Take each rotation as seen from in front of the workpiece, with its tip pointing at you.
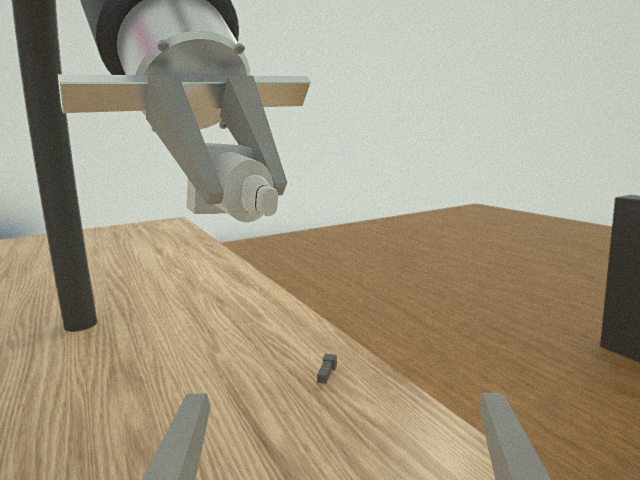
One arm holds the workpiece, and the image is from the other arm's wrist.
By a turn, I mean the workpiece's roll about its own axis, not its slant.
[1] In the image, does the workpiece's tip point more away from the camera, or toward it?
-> toward
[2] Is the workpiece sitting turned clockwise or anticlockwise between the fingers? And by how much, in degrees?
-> 7 degrees clockwise
